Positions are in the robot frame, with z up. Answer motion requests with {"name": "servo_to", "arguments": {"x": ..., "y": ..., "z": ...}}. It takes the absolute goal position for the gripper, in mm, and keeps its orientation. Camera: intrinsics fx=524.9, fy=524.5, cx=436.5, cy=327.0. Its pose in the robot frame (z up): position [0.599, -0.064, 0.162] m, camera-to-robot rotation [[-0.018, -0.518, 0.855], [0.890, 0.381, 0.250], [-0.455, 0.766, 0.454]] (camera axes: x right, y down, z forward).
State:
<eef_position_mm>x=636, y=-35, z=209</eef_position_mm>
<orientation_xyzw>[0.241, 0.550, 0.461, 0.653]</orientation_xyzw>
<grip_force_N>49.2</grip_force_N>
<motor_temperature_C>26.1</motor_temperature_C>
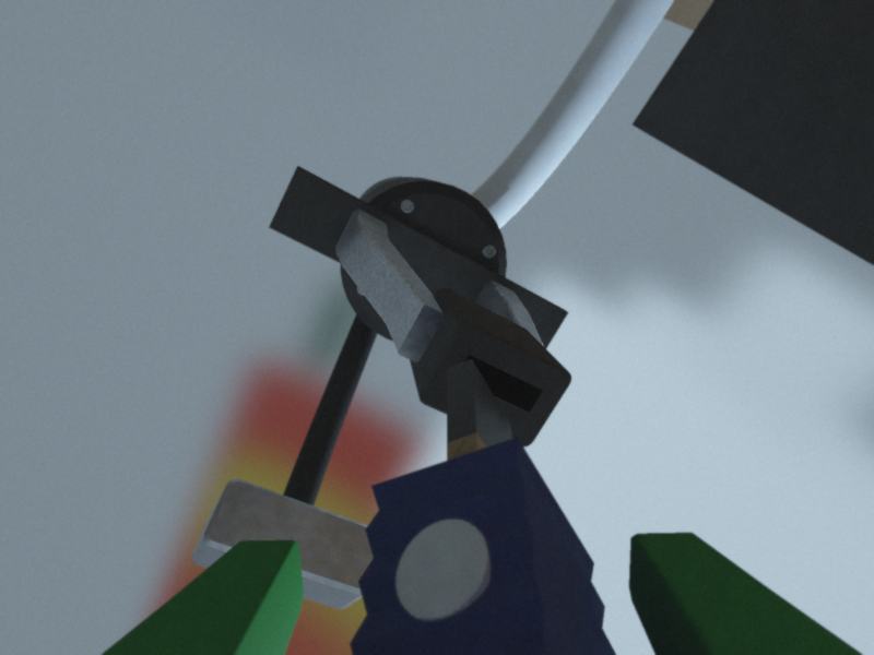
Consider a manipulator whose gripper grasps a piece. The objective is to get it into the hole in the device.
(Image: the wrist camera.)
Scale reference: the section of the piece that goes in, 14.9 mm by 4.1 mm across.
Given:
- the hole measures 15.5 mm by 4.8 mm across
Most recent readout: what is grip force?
49.2 N
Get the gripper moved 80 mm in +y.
{"name": "servo_to", "arguments": {"x": 636, "y": 45, "z": 209}}
